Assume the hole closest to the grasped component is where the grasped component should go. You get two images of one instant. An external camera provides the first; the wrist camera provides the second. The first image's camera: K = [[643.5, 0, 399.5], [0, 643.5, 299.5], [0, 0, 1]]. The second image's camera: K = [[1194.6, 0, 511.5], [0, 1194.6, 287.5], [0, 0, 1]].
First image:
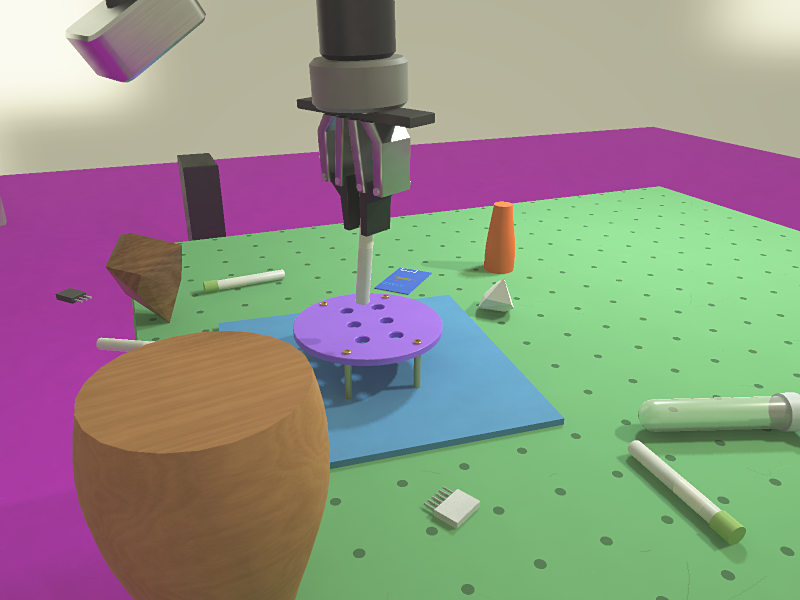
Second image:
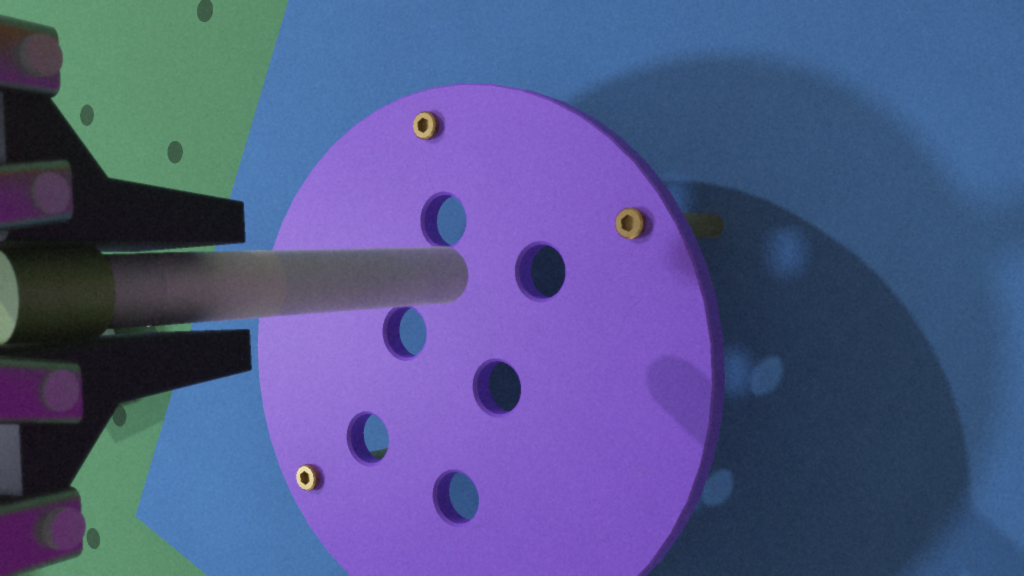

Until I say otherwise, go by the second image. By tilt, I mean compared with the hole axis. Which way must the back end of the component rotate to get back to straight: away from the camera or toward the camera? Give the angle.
Toward the camera, 7°
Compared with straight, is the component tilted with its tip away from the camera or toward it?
It's tilted with its tip toward the camera.
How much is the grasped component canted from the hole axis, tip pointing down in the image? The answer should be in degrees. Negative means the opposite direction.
-1
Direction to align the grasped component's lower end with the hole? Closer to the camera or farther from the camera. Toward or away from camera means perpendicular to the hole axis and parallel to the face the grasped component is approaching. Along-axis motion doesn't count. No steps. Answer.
closer
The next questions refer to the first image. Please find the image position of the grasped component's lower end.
[362, 302]
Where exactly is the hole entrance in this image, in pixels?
[362, 339]
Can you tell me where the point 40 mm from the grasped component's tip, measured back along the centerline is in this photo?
[365, 246]
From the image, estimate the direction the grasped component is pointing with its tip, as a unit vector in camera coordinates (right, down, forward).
[-0.08, 0.94, 0.33]
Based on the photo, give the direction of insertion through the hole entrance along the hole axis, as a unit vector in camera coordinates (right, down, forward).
[0.00, 0.91, 0.41]
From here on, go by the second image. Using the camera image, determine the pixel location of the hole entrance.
[540, 271]
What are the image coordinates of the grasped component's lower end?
[449, 274]
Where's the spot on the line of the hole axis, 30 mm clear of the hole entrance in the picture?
[447, 274]
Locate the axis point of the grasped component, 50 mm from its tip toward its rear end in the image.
[206, 286]
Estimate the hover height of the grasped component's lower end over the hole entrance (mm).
28.5 mm
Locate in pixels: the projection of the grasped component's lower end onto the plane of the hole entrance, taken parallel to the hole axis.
[536, 271]
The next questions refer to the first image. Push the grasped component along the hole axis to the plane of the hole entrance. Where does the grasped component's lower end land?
[362, 339]
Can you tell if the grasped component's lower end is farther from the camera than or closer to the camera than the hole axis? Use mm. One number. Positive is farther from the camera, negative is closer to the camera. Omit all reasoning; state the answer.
0.5
